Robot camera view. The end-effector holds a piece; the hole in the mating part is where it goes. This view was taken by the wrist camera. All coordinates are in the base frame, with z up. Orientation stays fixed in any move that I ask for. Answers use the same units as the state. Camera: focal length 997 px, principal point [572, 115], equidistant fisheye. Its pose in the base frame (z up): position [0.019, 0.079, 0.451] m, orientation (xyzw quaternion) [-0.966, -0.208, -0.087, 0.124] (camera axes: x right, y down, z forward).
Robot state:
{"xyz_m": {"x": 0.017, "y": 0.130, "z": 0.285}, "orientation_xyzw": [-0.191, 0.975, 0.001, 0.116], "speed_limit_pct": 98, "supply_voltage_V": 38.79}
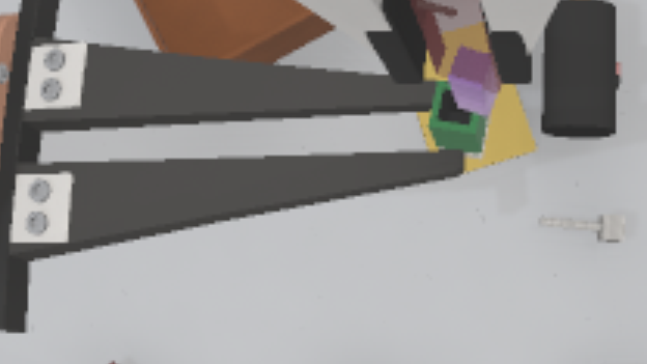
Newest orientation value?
[-0.191, 0.975, 0.001, 0.116]
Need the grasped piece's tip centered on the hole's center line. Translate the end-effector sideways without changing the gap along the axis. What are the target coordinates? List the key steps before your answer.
Now at {"x": 0.017, "y": 0.130, "z": 0.285}
Move by {"x": -0.005, "y": -0.002, "z": -0.001}
x: 0.017 - 0.005 = 0.012
y: 0.130 - 0.002 = 0.128
z: 0.285 - 0.001 = 0.284
Answer: {"x": 0.012, "y": 0.128, "z": 0.284}
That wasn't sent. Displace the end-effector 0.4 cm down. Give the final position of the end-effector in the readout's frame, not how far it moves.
{"x": 0.017, "y": 0.130, "z": 0.281}
